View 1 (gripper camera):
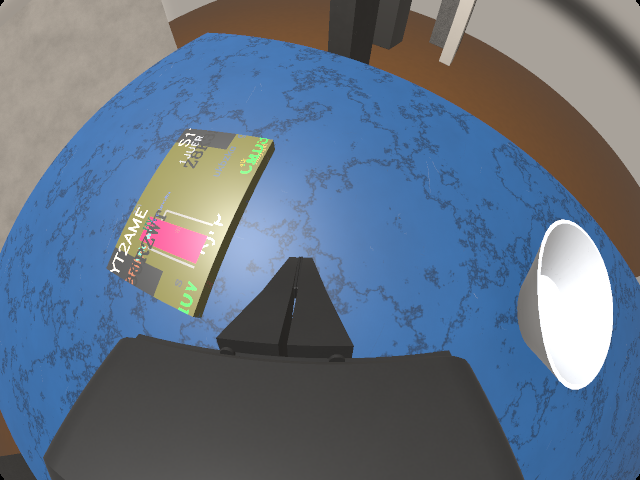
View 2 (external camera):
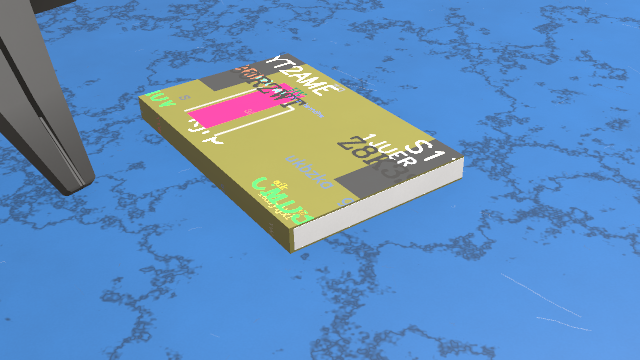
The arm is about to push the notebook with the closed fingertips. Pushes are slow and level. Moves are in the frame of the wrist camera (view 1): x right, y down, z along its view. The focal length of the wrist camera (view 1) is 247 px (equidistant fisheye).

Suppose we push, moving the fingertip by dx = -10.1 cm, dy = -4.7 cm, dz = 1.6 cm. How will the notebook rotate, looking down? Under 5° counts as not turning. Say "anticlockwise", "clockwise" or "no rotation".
no rotation
